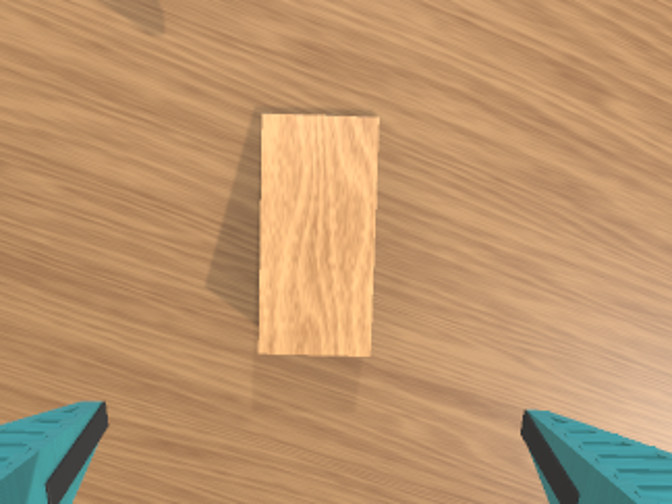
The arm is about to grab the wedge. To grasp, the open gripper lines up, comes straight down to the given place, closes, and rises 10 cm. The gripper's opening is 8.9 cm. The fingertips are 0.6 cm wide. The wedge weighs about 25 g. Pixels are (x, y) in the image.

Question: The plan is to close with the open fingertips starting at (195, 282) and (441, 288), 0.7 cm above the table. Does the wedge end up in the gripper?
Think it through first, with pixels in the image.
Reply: Way in: clear.
The fingers overlap it by 1.2 cm from their tips.
Width at the pads: 3.8 cm
Once gripped, the pads press on it head-on.
Weight: about 25 g
Center of mass: (317, 263), 0.8 cm horizontally from the middle of where it's gripped
The pads can hold that.
Answer: Yes
